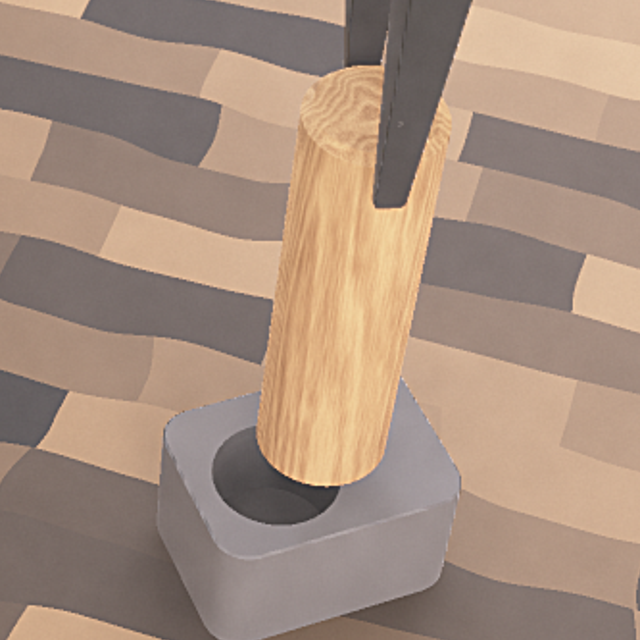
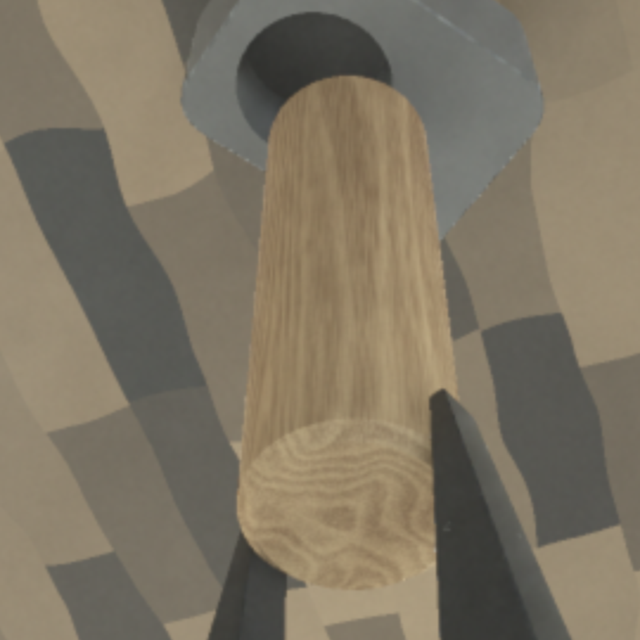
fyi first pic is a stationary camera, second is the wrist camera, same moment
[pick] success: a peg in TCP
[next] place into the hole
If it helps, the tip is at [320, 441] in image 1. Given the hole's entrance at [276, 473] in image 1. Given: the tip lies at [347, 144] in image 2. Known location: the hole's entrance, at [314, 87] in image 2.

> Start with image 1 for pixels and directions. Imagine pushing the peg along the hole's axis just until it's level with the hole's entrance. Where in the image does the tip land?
[315, 469]

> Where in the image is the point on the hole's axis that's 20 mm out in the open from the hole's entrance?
[284, 416]

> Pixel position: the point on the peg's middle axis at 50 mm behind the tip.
[346, 287]

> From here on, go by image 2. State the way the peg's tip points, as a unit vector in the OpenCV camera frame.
[-0.01, -0.60, 0.80]

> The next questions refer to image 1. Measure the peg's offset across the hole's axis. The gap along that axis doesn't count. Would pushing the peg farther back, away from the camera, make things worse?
Yes

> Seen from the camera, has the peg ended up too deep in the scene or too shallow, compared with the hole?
Too deep

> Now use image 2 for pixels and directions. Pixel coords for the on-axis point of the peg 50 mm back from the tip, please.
[350, 295]

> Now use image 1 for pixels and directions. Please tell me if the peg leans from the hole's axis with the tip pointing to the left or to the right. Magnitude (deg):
Left, 1°

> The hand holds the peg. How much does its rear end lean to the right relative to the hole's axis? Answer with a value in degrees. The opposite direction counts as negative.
1

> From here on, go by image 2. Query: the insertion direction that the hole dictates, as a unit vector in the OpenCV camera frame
[-0.01, -0.59, 0.81]

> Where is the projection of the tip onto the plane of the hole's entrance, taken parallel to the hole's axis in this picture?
[347, 120]

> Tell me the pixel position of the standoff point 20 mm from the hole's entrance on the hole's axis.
[312, 135]

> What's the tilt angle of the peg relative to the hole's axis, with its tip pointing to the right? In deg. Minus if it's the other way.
0

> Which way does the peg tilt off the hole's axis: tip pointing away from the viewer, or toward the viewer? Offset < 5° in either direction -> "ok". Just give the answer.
ok

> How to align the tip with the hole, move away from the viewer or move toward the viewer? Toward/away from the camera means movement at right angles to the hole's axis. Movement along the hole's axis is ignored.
Toward

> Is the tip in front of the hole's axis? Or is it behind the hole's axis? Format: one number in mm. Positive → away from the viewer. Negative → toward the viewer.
7

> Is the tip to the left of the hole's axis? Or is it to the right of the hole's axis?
Right
